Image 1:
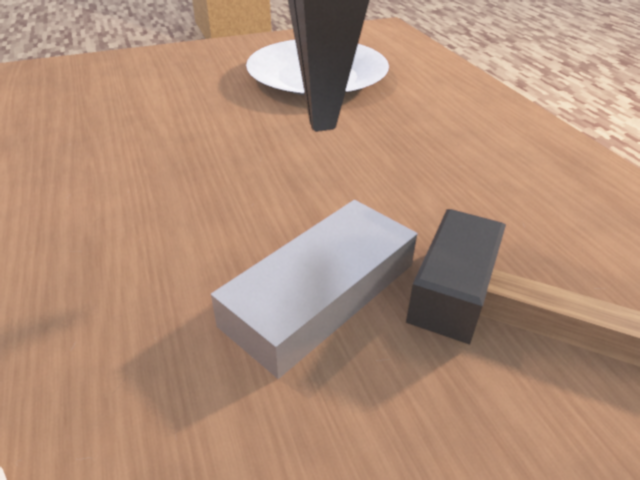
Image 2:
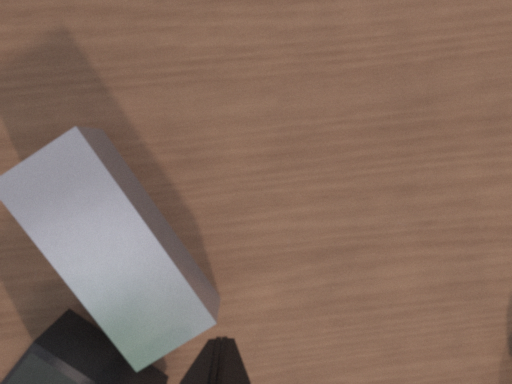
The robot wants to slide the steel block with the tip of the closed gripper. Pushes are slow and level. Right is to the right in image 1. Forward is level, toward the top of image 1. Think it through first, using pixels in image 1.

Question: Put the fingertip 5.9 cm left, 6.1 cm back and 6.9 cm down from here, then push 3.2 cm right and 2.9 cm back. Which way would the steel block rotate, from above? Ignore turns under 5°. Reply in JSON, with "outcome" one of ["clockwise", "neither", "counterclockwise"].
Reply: Center of mass: (321, 278)
Path: (232, 265) to (277, 298)
Looking along the push, its line passes 3.4 cm right of the center of mass.
Pushing on the right turns it counterclockwise.
Answer: {"outcome": "counterclockwise"}
